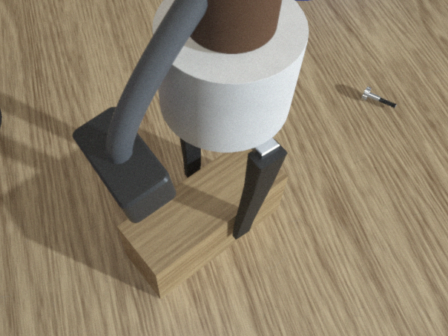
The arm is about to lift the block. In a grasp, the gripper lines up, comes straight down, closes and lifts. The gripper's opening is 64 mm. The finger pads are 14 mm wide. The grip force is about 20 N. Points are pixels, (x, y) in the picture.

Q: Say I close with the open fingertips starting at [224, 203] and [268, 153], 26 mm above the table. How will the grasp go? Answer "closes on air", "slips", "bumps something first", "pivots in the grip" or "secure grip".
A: bumps something first
